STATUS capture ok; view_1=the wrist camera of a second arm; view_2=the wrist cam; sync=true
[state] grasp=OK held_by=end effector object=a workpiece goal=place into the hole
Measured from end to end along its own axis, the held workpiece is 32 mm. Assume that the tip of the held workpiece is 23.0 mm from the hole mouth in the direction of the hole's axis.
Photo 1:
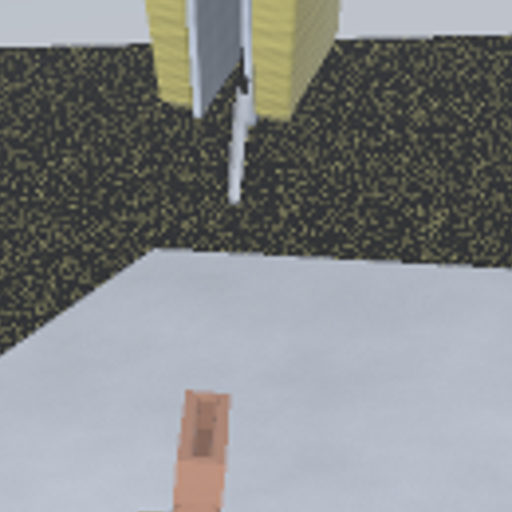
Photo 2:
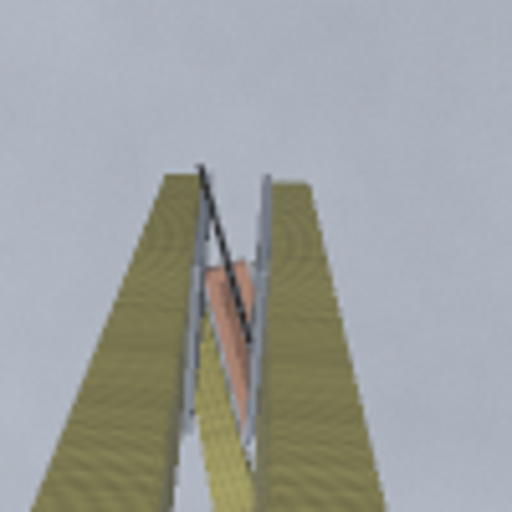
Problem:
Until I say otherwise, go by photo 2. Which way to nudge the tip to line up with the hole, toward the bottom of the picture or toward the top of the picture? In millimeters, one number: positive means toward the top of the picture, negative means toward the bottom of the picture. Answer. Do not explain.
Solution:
-9

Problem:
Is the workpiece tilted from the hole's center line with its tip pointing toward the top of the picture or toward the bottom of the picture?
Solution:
down

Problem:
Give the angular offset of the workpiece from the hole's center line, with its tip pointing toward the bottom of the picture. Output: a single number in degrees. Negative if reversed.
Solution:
+6

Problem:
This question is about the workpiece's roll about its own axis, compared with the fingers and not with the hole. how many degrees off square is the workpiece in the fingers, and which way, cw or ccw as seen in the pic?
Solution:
20° ccw

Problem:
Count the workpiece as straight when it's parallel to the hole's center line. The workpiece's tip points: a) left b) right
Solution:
b

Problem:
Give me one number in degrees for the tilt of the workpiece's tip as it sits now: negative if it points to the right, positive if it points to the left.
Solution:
-2°
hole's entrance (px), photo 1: (204, 425)
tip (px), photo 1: (232, 192)
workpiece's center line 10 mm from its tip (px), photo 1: (242, 90)
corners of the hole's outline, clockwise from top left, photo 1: (199, 396), (215, 398), (210, 456), (193, 455)
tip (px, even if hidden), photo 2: (233, 281)
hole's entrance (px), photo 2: (246, 350)
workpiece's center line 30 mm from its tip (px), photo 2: (225, 254)
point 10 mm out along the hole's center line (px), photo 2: (247, 356)
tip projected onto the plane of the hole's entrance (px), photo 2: (232, 275)
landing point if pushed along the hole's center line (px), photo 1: (213, 396)

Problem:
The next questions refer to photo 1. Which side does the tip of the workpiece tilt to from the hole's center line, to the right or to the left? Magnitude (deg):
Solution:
0 degrees
